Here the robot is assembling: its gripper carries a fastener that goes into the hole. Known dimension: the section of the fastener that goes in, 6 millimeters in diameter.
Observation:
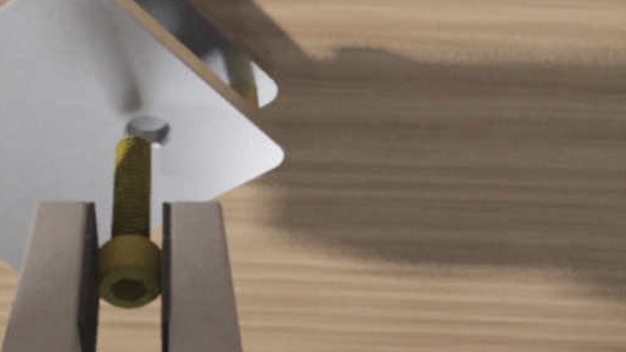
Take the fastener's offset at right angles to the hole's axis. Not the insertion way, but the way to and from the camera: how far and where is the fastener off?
0.8 mm too close to the camera

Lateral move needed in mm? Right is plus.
2.2 mm

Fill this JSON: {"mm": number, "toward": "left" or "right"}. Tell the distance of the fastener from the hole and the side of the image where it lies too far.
{"mm": 2.2, "toward": "left"}

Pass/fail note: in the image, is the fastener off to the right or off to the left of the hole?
Off to the left

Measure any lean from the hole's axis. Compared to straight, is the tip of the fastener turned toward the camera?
No
